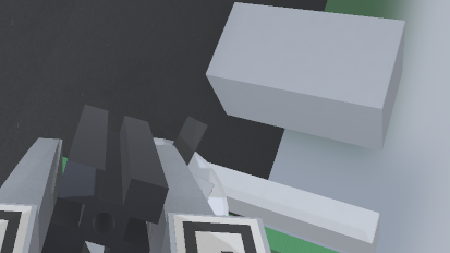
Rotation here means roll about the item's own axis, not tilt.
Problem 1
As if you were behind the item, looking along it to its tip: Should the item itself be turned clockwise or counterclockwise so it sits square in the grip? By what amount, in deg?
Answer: 12.5 degrees counterclockwise
